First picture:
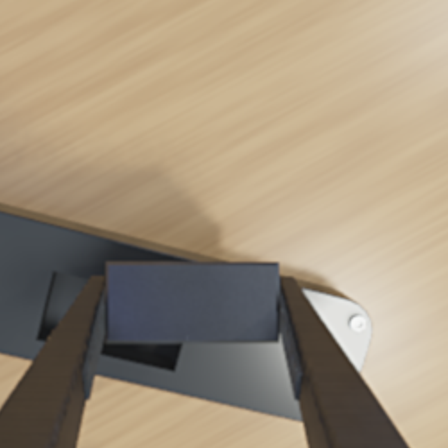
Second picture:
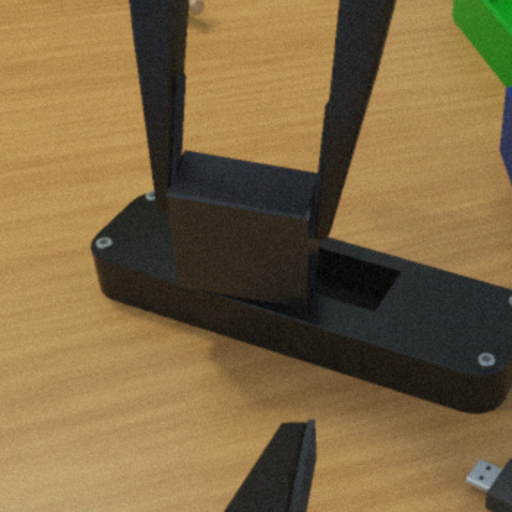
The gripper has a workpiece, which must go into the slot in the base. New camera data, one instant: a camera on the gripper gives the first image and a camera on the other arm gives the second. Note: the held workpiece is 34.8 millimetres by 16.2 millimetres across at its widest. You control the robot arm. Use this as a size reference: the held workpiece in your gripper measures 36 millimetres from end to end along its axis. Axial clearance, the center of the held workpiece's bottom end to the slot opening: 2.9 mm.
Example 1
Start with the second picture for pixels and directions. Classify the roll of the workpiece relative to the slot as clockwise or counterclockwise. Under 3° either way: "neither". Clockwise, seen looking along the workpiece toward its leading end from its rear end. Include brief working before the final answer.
Across its leading end, its midline runs from (190, 265) to (310, 286)
Matched to the slot, that would run from (196, 254) to (305, 298)
So it's rolled about 15° counterclockwise
Final answer: Counterclockwise
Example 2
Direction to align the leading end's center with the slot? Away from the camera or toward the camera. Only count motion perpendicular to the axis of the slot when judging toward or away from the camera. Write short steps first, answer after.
The second picture: leading end at (250, 276), slot at (327, 273)
The first picture: leading end at (192, 292), slot at (115, 322)
Let g be the gap along the axis, d the offset away from the second picture's camera, and s the offset to the right in the second picture
s ≈ -21.3 mm
In the second picture it looks -0.3 mm out along the axis: 0.77 g + 0.64 d + 0.03 s = -0.3
In the first picture it looks -9.8 mm out along the axis: 0.27 g + 0.89 d + 0.37 s = -9.8
Solving: g = 3.0 mm, d = -3.1 mm
Final answer: Away
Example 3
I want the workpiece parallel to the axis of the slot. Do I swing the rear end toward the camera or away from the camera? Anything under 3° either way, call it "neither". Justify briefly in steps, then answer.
Leading end at (250, 276)
30 mm back along its center line: (246, 200)
If it were straight, that would be at (241, 185)
The difference has a component of 13.3 px toward the camera
At about 2.31 px/mm, that's 13.3 / 2.31 = 5.8 mm
Its rear end leans asin(5.8 / 30) = 11° that way, so its leading end points away from the camera
Final answer: Away
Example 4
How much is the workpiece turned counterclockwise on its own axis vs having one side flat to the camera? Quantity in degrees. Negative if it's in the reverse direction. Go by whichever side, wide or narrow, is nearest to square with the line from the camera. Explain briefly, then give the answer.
Across its leading end, its midline runs from (190, 265) to (310, 286)
Square to the camera, that would run from (187, 278) to (311, 273)
So it's rolled about 16° clockwise
Final answer: -16
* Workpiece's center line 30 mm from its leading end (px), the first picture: (192, 300)
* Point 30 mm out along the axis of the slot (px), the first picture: (110, 361)
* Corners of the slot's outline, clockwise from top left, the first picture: (53, 270), (193, 305), (175, 372), (35, 340)
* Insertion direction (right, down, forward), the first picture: [-0.09, -0.13, 0.99]
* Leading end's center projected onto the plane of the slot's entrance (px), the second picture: (251, 284)
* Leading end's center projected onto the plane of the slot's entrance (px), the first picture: (191, 290)
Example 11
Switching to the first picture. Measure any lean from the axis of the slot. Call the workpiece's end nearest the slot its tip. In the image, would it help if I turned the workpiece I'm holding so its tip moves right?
No
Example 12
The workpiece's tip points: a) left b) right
b
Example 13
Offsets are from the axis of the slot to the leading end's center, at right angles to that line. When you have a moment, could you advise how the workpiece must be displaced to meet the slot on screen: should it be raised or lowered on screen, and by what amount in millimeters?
Lowered, 8.2 mm
